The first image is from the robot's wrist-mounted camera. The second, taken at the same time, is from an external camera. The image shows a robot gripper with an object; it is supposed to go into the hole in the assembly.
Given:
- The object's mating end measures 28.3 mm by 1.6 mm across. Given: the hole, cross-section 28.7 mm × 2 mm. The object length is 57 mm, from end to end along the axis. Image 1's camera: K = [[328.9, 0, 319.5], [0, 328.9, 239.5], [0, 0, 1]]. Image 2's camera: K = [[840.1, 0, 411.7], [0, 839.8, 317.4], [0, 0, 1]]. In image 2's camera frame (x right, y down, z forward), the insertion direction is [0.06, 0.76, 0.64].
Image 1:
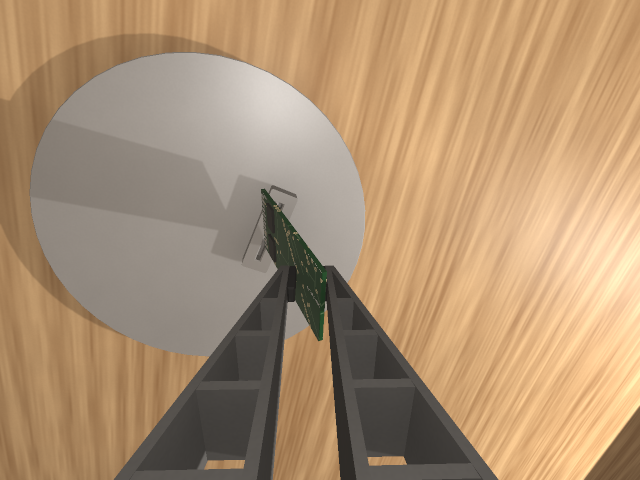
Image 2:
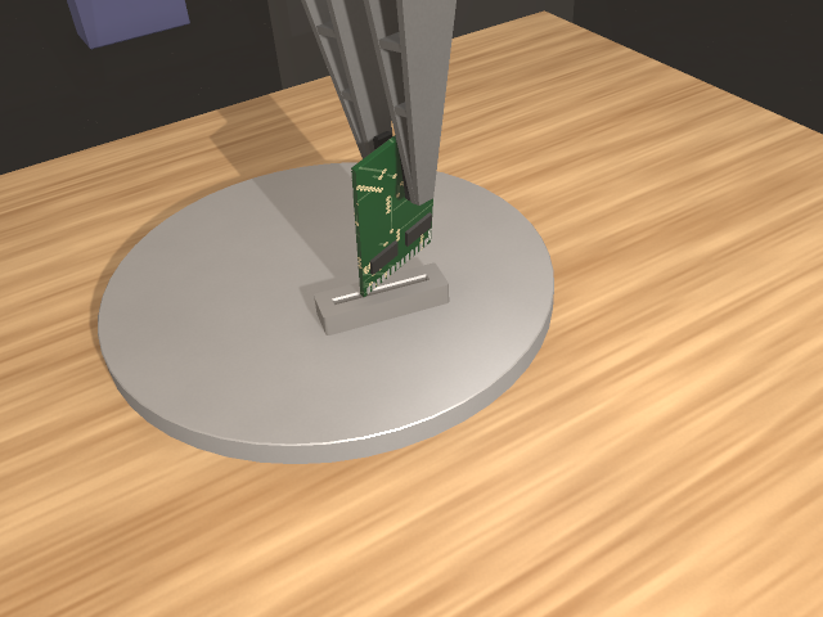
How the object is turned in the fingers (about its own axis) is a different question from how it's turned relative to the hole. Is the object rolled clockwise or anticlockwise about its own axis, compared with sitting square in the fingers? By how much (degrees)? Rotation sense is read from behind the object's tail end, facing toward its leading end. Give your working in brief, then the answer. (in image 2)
Across its leading end, its midline runs from (362, 296) to (429, 240)
Square in the fingers, that would run from (362, 296) to (428, 240)
So it's rolled about 1° clockwise
So: clockwise, 1°
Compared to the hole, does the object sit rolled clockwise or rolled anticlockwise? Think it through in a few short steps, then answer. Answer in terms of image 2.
Across its leading end, its midline runs from (362, 296) to (429, 240)
Matched to the hole, that would run from (351, 281) to (440, 255)
So it's rolled about 25° anticlockwise
So: anticlockwise
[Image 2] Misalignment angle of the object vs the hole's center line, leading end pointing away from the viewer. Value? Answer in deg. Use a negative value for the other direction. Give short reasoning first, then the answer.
If it were straight, the object would be seen about 54° from end-on
It's seen about 33° from end-on
Its tail end leans 54 - 33 = 21° toward the viewer, so its leading end points away from the viewer
So: +21
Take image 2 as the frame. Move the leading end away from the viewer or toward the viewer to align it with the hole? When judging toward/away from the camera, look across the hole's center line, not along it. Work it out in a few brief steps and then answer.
Image 2: leading end at (396, 268), hole at (381, 289)
Image 1: leading end at (264, 219), hole at (268, 233)
Let g be the gap along the axis, d the offset away from image 2's camera, and s the offset to the right in image 2
s ≈ 5.1 mm
In image 2 it looks 5.9 mm out along the axis: 0.79 g + 0.61 d - 0.01 s = 5.9
In image 1 it looks -6.0 mm out along the axis: 0.37 g - 0.55 d - 0.75 s = -6.0
Solving: g = 2.9 mm, d = 5.9 mm
So: toward
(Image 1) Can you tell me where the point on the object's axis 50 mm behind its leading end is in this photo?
(312, 294)
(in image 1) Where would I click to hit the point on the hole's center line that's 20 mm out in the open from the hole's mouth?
(268, 252)
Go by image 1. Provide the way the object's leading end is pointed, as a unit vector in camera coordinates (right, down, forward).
[-0.43, -0.52, 0.74]
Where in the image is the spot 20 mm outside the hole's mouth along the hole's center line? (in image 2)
(375, 233)
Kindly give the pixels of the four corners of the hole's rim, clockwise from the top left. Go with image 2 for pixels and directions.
(333, 299), (425, 275), (427, 279), (335, 303)
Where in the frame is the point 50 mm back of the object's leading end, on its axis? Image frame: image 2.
(396, 156)
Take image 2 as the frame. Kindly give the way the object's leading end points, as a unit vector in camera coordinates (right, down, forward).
[-0.02, 0.50, 0.87]
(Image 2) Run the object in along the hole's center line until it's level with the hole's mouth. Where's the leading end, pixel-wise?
(397, 275)
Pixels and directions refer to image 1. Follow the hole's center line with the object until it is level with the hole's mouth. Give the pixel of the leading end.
(264, 216)
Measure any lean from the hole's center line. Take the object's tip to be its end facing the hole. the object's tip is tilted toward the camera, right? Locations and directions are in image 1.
yes
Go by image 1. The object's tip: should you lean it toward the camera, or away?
away
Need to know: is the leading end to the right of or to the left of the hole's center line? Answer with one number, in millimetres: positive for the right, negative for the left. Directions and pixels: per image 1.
-1.9
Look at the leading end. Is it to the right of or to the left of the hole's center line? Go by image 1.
left
